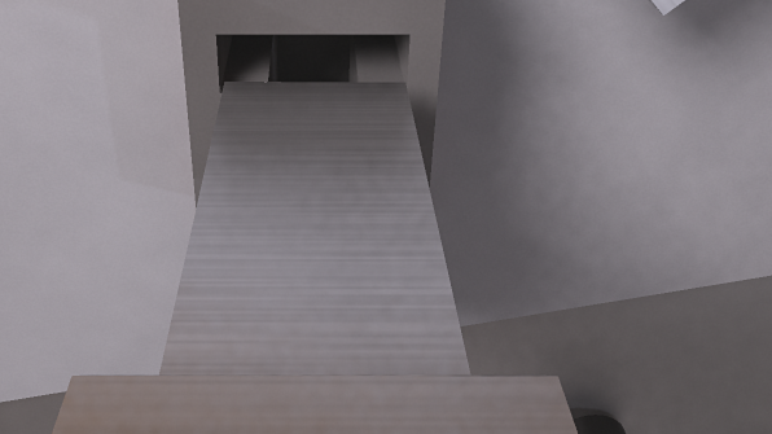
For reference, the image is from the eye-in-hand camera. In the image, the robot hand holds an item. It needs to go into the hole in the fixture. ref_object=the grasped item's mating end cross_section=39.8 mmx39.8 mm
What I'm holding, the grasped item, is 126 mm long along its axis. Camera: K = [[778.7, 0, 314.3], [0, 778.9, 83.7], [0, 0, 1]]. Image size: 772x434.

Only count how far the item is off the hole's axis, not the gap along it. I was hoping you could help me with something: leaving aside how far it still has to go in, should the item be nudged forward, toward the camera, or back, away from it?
forward
